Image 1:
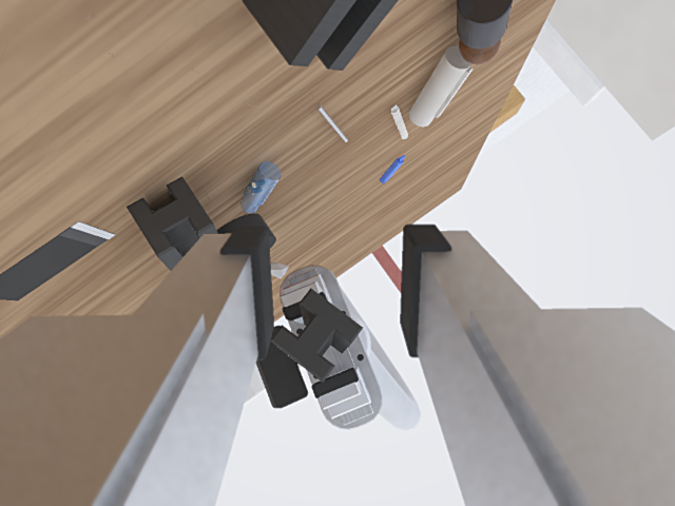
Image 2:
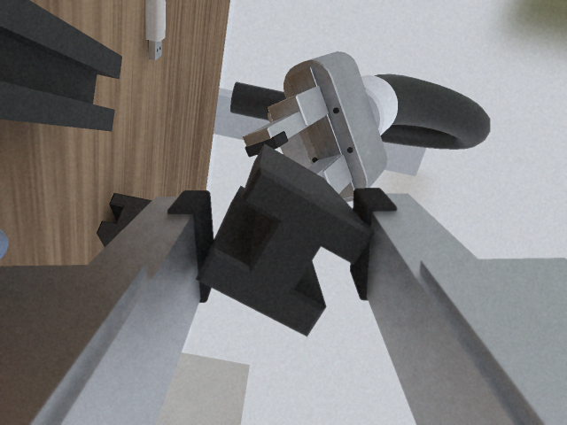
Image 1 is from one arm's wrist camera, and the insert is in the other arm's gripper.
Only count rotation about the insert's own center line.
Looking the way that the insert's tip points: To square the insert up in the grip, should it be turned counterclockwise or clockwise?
counterclockwise
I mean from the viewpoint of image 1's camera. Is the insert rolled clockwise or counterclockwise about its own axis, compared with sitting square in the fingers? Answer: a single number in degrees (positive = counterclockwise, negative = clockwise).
31
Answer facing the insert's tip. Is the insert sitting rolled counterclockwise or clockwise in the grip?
counterclockwise
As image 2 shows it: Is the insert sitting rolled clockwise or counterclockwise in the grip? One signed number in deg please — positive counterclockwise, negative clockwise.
-31
